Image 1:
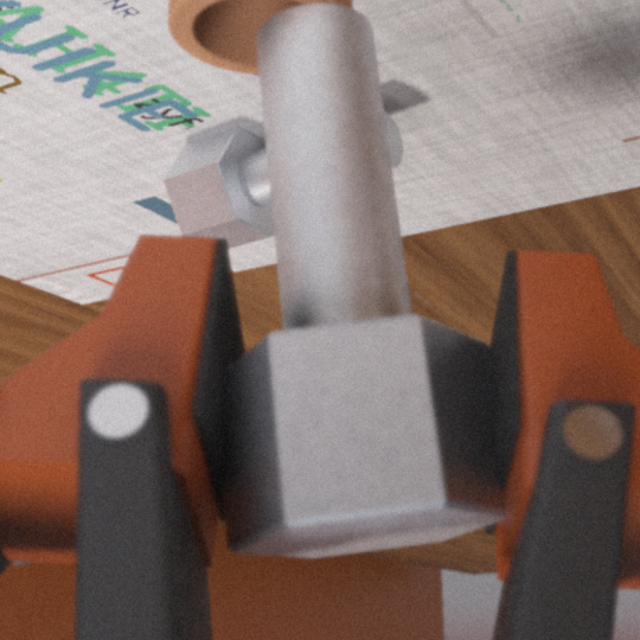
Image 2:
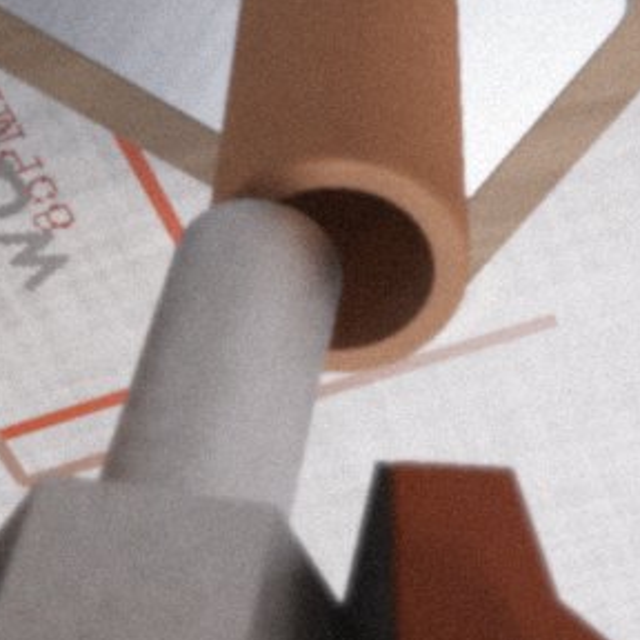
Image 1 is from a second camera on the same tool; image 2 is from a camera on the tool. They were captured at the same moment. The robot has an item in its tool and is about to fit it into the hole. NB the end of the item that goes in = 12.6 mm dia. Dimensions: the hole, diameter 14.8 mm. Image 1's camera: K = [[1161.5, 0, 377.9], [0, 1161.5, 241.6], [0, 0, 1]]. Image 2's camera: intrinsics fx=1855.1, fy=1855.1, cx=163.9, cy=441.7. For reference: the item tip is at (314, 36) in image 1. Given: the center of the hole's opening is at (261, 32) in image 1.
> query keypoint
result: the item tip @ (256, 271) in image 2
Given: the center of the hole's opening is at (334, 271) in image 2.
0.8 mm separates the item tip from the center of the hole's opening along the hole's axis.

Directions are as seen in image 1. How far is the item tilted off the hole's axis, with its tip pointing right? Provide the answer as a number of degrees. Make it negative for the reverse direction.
-5

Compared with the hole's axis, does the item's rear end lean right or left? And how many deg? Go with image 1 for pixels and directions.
5 degrees right

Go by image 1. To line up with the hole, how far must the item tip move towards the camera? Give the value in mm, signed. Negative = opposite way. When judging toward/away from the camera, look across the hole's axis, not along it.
-0.5

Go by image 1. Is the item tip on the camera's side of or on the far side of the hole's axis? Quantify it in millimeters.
0.5 mm to the camera's side

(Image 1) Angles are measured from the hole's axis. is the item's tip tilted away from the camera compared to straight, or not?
yes

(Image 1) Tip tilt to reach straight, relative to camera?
2° toward the camera.
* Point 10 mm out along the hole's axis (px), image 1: (260, 115)
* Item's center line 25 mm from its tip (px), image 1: (339, 251)
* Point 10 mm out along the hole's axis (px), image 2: (330, 353)
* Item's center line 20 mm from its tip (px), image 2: (208, 447)
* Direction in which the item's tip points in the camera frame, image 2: [0.20, -0.65, 0.73]
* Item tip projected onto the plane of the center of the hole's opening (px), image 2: (257, 265)
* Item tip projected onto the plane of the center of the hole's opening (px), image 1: (314, 30)

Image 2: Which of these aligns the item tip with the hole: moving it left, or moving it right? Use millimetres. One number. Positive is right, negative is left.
5.7

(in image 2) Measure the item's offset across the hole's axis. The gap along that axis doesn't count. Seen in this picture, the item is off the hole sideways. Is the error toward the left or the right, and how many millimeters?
Toward the left, 5.7 mm
